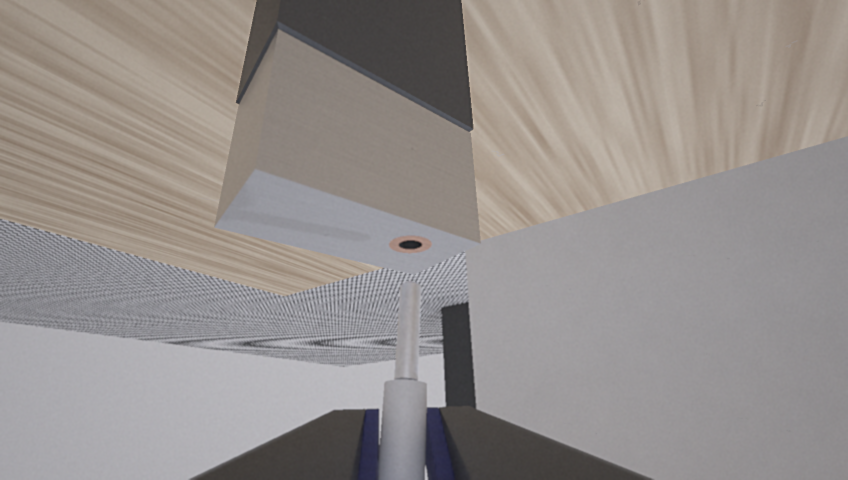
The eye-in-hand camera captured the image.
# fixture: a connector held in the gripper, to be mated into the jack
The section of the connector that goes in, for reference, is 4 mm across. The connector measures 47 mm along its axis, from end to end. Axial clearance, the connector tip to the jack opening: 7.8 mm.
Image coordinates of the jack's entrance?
(410, 244)
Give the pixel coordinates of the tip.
(410, 284)
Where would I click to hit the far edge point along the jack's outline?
(410, 249)
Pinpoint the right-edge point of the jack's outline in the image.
(422, 244)
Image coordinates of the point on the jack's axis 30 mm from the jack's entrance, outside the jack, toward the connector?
(412, 411)
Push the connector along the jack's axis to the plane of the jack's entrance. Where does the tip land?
(410, 245)
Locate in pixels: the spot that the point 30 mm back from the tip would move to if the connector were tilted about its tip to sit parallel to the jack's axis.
(413, 464)
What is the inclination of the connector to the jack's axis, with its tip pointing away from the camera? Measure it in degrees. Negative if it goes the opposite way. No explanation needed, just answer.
5
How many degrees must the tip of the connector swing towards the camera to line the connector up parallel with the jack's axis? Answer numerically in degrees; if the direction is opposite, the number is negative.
5
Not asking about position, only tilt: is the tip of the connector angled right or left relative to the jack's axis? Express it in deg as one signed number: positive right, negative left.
3
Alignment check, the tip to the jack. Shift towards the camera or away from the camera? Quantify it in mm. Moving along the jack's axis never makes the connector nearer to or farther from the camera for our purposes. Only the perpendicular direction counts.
Towards, 0.6 mm
